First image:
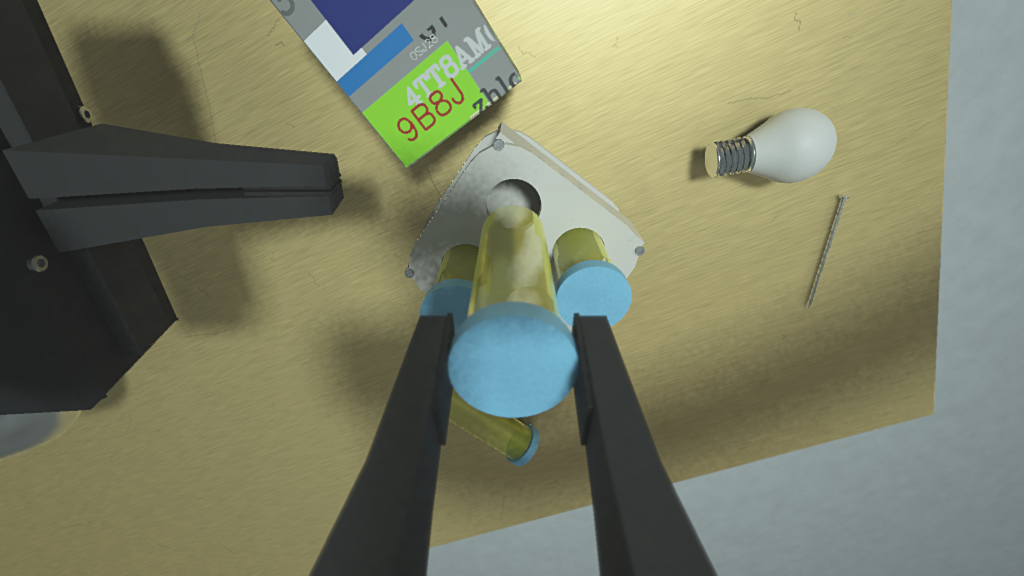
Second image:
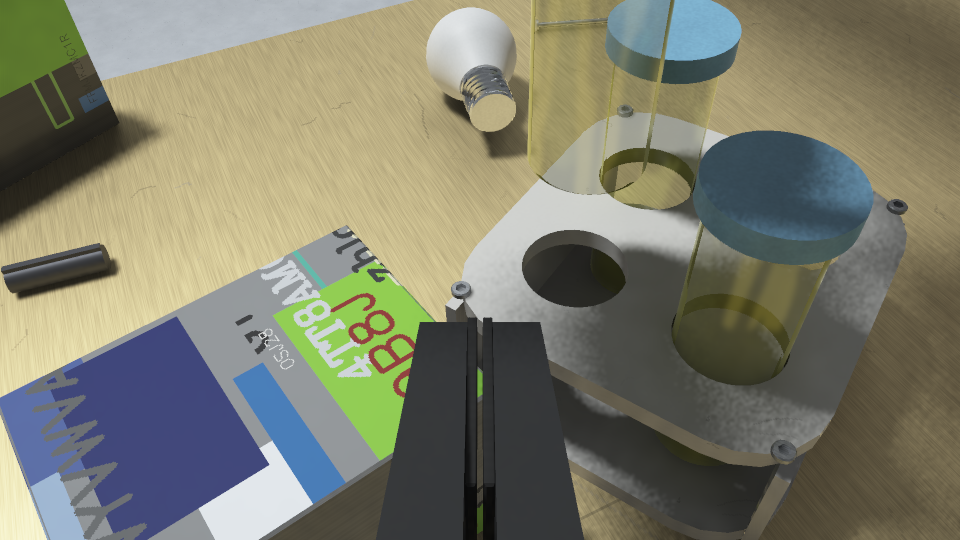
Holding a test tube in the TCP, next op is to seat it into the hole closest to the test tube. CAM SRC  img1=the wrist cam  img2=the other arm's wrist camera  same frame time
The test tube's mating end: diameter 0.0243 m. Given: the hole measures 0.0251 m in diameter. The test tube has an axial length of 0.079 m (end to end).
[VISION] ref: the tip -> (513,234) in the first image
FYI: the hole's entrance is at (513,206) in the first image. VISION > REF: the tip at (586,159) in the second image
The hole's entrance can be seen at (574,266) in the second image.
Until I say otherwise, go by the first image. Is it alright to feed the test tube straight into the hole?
Yes. It's lined up and straight, so push it straight in.
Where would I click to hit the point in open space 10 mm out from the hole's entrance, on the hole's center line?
(513,213)
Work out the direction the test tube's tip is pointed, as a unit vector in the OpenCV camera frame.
[0.00, -0.49, 0.87]
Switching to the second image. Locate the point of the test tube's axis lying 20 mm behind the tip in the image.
(594,74)
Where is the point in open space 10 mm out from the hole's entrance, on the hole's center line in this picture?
(577,236)
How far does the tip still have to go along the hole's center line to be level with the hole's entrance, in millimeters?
33 mm
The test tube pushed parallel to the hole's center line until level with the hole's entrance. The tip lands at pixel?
(576,267)
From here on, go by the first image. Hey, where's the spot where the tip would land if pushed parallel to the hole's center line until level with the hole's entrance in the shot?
(513,206)
